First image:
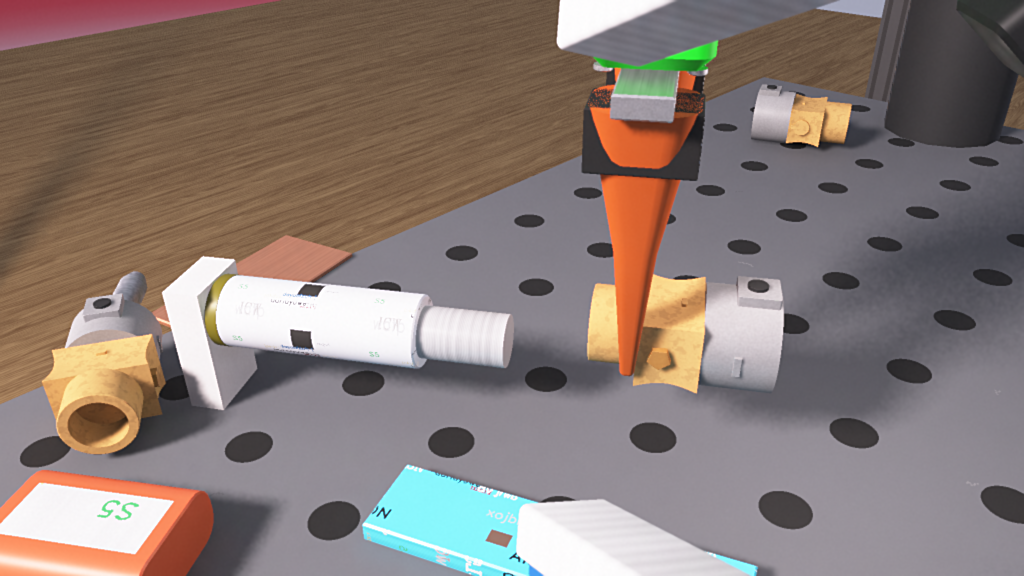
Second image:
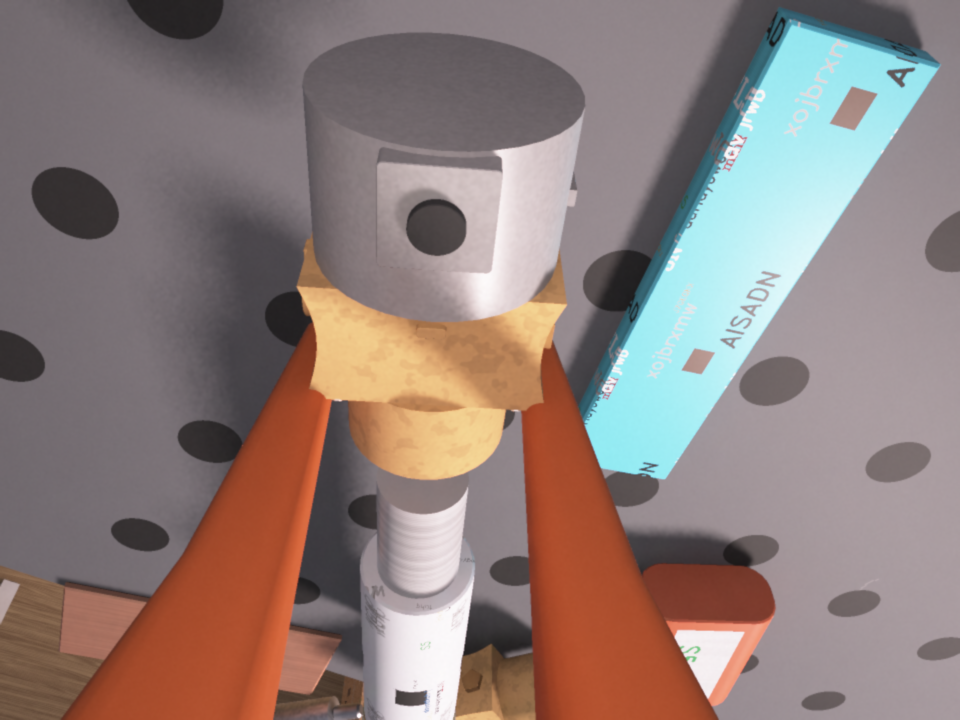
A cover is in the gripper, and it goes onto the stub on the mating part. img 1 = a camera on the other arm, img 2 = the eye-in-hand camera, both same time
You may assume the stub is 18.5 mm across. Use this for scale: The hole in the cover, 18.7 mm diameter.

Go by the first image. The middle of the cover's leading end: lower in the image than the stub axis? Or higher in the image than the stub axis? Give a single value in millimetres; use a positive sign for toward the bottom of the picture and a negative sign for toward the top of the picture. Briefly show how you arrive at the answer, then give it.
Leading end at [592, 321], stub at [508, 341]
Gap along the axis ≈ 28.4 mm
Pushed straight on, it lands at [507, 312]
Its miss has a component of 28.1 px toward the top of the picture
Scale that way ≈ 2.97 px/mm
Offset = 28.1 / 2.97 = 9.5 mm
=> -9.5
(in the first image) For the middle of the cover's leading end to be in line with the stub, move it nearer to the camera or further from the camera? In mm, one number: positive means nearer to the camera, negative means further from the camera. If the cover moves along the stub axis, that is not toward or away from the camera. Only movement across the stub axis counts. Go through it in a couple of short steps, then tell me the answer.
The first image: leading end at [592, 321], stub at [508, 341]
The second image: leading end at [426, 420], stub at [423, 476]
Let g be the gap along the axis, d the offset away from the first image's camera, and s the offset downward in the first image
s ≈ -9.5 mm
In the first image it looks 26.7 mm out along the axis: 0.98 g + 0.18 d = 26.7
In the second image it looks 0.0 mm across the axis (right is positive): -0.83 d + 0.56 s = 0.0
Solving: g = 28.4 mm, d = -6.4 mm
=> -6.4
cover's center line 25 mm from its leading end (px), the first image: [670, 330]
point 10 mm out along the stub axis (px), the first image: [537, 344]
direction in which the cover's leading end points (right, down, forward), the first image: [-0.98, -0.10, 0.19]
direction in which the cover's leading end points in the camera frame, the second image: [-0.09, 0.74, 0.67]
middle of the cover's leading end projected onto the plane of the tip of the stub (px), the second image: [420, 523]
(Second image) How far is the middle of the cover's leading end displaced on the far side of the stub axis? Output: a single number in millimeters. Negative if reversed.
-11.5
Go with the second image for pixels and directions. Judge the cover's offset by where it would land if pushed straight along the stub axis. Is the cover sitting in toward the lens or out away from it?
in
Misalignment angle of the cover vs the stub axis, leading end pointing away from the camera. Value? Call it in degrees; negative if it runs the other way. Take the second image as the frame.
0
